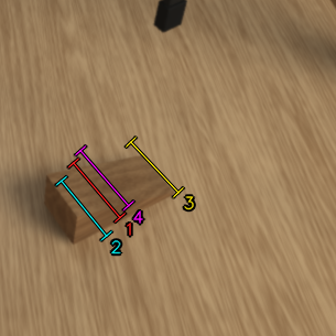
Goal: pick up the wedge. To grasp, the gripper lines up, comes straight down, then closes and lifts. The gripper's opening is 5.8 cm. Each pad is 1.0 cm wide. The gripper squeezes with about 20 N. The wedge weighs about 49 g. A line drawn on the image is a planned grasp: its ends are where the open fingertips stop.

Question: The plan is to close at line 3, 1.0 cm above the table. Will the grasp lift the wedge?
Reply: No.
